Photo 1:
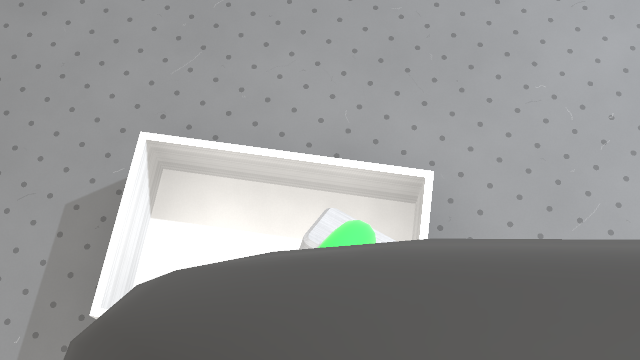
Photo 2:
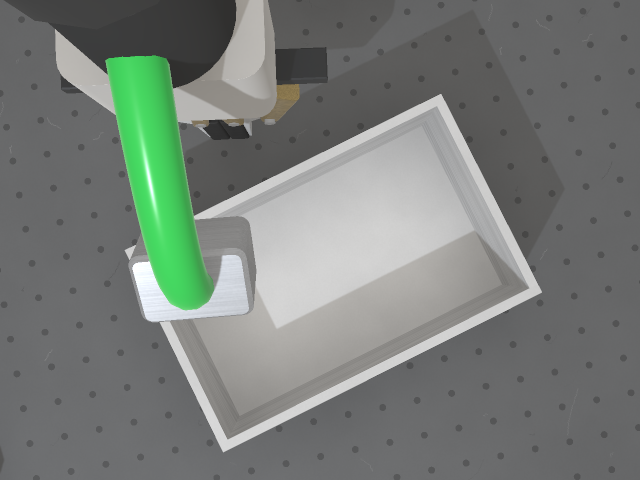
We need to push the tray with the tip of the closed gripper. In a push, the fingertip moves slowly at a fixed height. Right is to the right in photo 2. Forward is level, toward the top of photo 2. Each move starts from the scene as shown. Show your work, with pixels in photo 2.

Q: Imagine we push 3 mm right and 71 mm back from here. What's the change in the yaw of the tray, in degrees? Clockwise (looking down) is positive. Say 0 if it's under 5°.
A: Center of mass: [331, 270]
Path: [230, 123] to [235, 271]
Looking along the push, its line passes 46 mm right of the center of mass.
Pushing on the right turns it counterclockwise.
Answer: -23

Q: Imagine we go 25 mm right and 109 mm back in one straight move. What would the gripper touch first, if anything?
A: Path of the gripper's tip: [230, 123] to [282, 351]
Height above the table: 12 mm to 12 mm
After 25 mm, a finger hits the tray at [272, 177].
Answer: The tray

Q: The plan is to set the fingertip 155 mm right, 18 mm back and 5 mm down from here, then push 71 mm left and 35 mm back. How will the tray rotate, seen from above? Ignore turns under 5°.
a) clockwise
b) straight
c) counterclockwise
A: Center of mass: [331, 270]
Path: [549, 162] to [404, 234]
The line of the push goes through the center of mass.
That leaves almost no lever to turn it.
Answer: b

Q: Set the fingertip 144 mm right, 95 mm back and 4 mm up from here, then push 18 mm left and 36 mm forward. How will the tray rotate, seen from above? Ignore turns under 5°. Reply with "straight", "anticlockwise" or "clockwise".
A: Center of mass: [331, 270]
Path: [535, 322] to [496, 246]
Looking along the push, its line passes 74 mm right of the center of mass.
Pushing on the right turns it counterclockwise.
Answer: anticlockwise

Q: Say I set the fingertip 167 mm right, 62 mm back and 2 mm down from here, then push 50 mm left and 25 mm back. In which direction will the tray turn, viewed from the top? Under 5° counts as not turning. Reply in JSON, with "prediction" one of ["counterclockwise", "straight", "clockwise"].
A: Center of mass: [331, 270]
Path: [578, 251] to [475, 303]
Looking along the push, its line passes 45 mm left of the center of mass.
Pushing on the left turns it clockwise.
Answer: {"prediction": "clockwise"}

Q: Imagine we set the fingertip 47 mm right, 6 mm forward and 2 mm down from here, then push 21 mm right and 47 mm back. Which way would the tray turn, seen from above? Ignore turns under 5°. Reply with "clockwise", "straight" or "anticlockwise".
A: Center of mass: [331, 270]
Path: [327, 111] to [371, 209]
Looking along the push, its line passes 29 mm left of the center of mass.
Pushing on the left turns it clockwise.
Answer: clockwise
